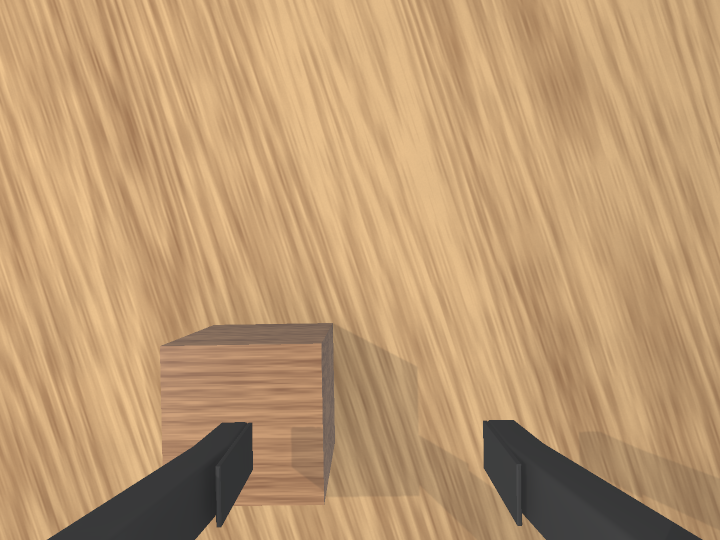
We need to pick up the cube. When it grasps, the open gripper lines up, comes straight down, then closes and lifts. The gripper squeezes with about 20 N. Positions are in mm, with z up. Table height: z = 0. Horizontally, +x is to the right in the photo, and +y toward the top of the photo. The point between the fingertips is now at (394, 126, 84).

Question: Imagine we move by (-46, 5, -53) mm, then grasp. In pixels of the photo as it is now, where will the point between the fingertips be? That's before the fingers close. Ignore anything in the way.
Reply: (258, 383)

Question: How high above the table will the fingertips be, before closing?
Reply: 31 mm

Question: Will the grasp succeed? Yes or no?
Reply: Yes

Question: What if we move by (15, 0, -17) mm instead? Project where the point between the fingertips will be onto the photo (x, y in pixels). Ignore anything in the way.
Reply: (409, 425)
